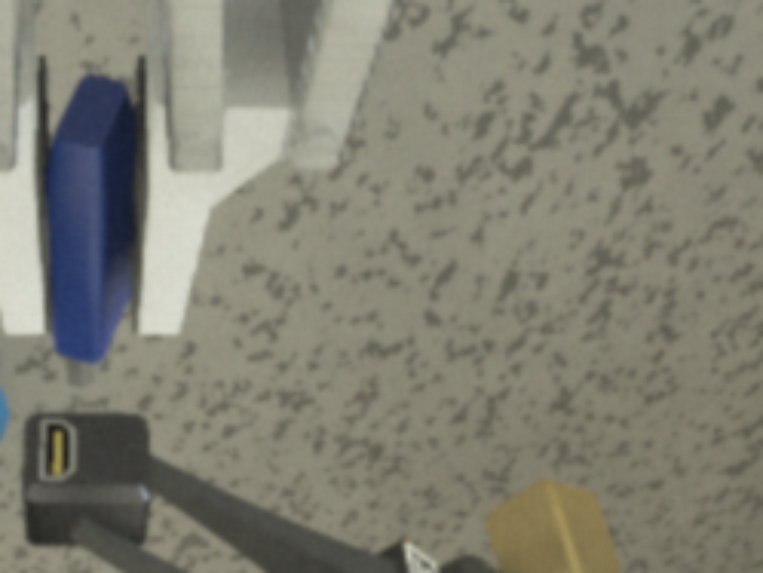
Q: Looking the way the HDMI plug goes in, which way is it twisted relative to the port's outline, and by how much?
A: Clockwise, 20°
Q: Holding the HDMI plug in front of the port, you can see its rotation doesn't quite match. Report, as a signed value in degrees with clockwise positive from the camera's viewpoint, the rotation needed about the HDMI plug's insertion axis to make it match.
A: -20 degrees
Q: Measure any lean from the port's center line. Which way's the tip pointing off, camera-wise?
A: Away from the camera.
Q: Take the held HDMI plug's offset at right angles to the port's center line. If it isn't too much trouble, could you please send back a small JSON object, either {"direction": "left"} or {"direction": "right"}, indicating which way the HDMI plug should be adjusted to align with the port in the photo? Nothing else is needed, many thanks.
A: {"direction": "left"}
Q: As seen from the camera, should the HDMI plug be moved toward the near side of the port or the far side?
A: near
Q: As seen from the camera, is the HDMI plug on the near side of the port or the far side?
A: far
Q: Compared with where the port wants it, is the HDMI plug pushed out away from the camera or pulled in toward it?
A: Pushed out
